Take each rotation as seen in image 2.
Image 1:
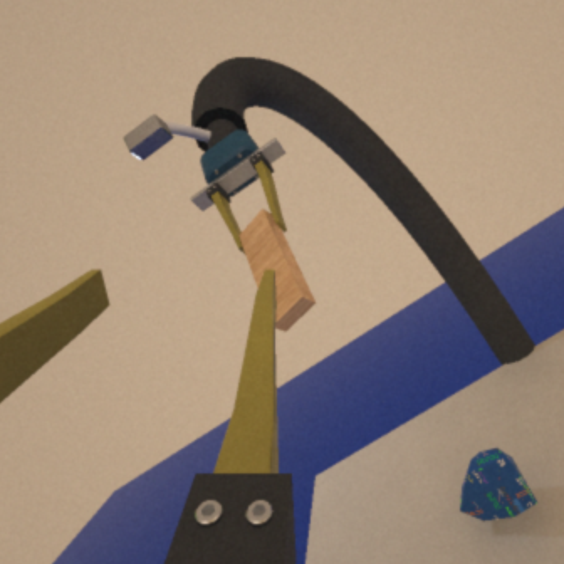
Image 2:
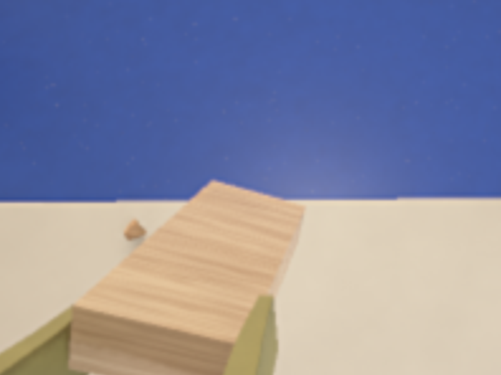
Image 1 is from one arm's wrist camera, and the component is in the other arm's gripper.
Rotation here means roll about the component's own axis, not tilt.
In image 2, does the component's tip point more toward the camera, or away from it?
away
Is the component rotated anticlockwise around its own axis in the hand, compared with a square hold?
no
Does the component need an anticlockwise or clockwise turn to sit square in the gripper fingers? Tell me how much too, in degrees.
anticlockwise, 16°
